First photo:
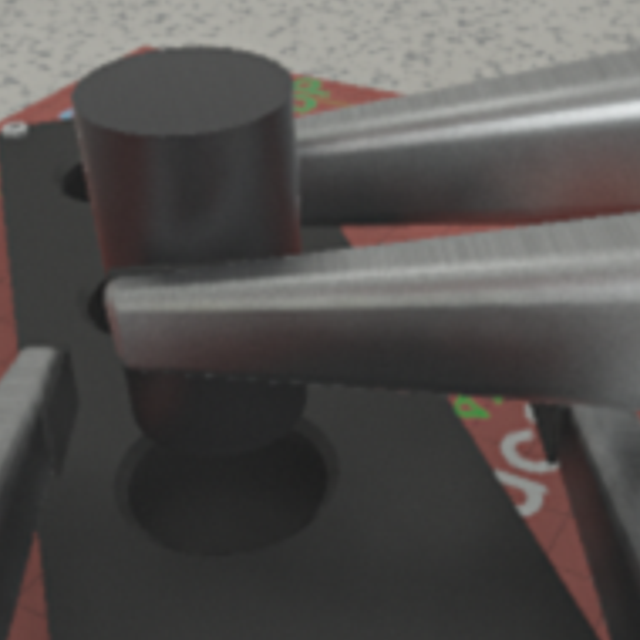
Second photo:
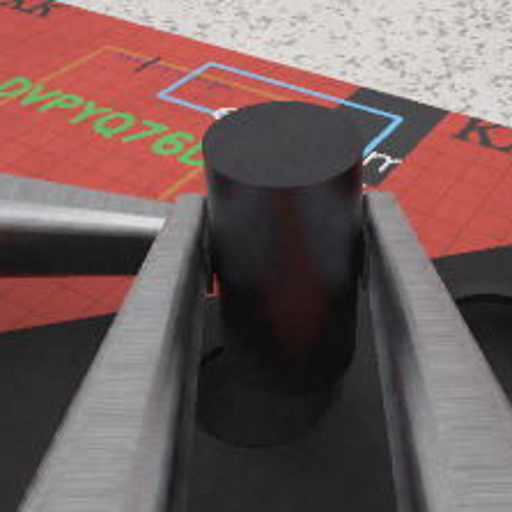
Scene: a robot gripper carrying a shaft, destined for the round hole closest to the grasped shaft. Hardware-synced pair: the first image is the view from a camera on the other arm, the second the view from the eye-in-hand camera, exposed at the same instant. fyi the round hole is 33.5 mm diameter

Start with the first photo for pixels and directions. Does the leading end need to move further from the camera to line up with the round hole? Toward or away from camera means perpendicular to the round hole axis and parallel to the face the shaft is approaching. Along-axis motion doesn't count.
No
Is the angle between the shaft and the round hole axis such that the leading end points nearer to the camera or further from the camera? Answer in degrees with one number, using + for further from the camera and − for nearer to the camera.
1
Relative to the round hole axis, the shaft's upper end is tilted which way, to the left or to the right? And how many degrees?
Right, 1 degree
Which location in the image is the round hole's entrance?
(227, 472)
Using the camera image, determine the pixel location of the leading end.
(220, 397)
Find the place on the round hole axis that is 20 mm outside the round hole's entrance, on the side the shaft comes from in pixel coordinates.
(213, 376)
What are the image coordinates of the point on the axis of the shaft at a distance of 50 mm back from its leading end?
(185, 102)
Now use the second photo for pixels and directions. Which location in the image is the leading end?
(289, 346)
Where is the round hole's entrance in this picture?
(260, 380)
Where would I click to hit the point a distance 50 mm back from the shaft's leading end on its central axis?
(283, 150)
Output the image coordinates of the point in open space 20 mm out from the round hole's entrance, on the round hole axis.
(258, 316)
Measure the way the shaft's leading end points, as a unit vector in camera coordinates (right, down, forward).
[0.00, 0.76, 0.65]
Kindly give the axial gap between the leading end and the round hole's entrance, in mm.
10.6 mm
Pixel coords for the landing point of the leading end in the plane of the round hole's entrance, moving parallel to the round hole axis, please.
(290, 379)
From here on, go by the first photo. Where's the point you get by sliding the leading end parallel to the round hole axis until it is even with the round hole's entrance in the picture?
(226, 446)
